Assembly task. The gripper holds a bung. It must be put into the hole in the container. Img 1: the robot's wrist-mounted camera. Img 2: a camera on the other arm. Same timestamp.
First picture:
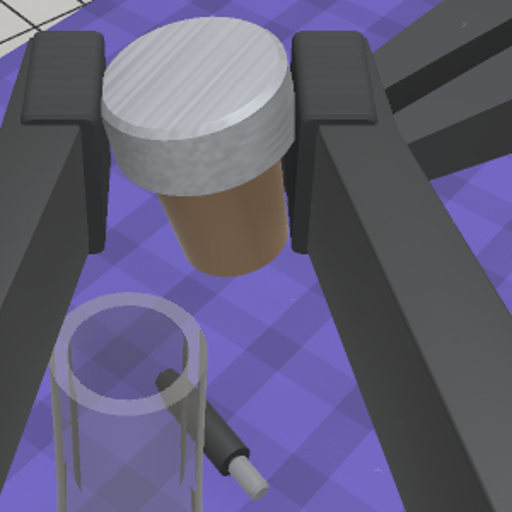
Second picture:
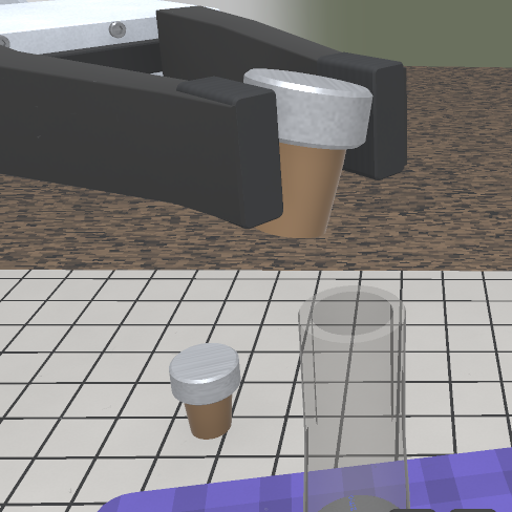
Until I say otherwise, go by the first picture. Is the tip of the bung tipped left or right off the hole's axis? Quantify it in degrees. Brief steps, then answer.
Tip at (235, 237)
30 mm back along its center line: (192, 80)
If it were straight, that would be at (245, 77)
The difference has a component of 52.8 px left
At about 7.41 px/mm, that's 52.8 / 7.41 = 7.1 mm
Its rear end leans asin(7.1 / 30) = 14° that way, so its tip points right
Answer: right, 14 degrees
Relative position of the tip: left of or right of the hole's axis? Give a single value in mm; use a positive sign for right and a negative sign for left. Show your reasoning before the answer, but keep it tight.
Tip at (235, 237), hole at (128, 350)
Gap along the axis ≈ 28.2 mm
Pushed straight in, it lands at (228, 362)
Its miss has a component of 100.0 px right
Scale that way ≈ 6.14 px/mm
Offset = 100.0 / 6.14 = 16.3 mm
Answer: +16.3
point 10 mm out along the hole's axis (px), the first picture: (127, 309)
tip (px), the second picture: (288, 226)
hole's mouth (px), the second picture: (352, 312)
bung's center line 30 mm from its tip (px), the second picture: (309, 88)
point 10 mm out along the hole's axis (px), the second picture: (351, 276)
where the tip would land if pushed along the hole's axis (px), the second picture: (294, 337)
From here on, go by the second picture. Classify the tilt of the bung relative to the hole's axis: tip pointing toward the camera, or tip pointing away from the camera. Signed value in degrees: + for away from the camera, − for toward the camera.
-9
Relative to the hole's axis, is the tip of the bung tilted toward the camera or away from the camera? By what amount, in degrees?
toward, 9 degrees
